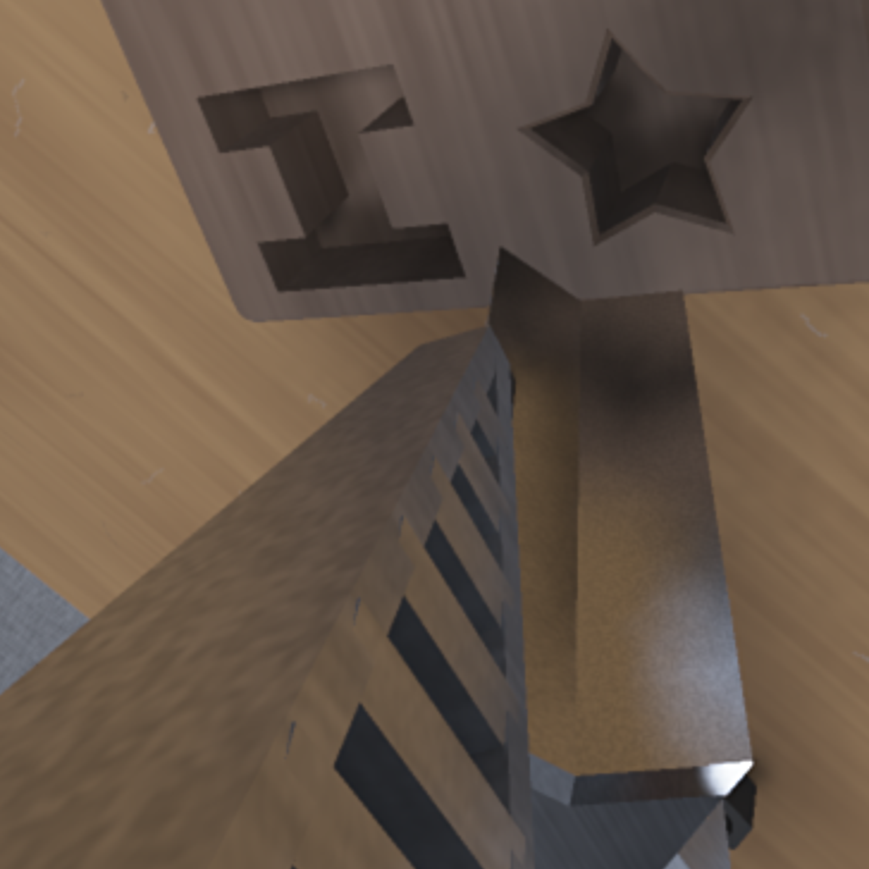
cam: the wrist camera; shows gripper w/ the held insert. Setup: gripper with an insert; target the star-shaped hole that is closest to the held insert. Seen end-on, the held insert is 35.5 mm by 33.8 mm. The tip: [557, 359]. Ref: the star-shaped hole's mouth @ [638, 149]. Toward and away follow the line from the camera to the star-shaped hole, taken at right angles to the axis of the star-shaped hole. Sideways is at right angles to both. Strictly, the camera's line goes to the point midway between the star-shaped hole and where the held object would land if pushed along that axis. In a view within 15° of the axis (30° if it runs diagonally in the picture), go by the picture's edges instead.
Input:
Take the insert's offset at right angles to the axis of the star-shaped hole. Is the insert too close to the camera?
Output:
No.

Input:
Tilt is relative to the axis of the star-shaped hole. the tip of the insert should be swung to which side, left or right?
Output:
right

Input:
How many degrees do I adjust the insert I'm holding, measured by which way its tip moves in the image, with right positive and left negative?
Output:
15°

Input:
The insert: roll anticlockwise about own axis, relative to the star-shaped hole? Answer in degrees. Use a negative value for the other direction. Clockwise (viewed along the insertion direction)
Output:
4

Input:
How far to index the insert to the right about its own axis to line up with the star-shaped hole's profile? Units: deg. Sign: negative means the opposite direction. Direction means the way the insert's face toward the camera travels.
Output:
4

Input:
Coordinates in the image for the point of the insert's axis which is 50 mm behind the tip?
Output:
[536, 822]

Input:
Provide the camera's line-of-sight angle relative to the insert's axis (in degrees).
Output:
41°

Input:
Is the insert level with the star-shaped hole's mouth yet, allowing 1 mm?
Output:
No

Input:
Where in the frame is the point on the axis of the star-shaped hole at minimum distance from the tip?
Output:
[556, 310]

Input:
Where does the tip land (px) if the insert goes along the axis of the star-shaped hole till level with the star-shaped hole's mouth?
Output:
[638, 188]

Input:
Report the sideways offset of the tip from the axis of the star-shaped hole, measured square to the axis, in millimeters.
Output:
7 mm
